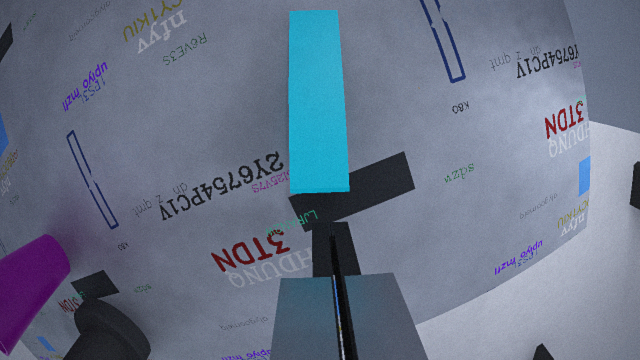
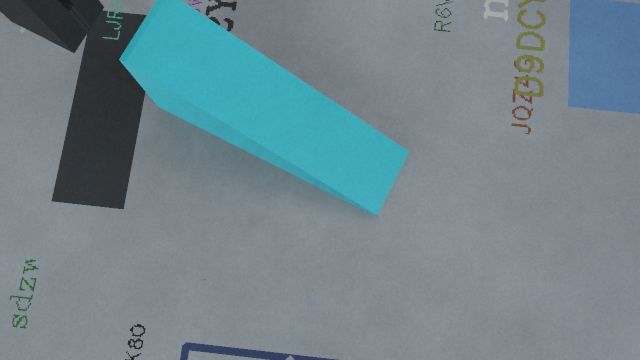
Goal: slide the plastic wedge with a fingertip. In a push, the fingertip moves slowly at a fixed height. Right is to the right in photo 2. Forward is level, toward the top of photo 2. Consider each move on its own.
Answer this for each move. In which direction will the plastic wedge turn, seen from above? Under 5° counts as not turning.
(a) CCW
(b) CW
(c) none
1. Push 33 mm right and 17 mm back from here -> c
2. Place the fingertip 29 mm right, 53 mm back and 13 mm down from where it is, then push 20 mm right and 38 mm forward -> b
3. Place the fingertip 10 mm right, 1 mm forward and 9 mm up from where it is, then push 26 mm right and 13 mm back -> c
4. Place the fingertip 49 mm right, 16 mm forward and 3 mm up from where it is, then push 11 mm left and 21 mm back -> a
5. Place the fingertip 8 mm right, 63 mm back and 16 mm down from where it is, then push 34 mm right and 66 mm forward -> b
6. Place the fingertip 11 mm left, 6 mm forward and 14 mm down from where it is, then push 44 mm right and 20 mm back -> c
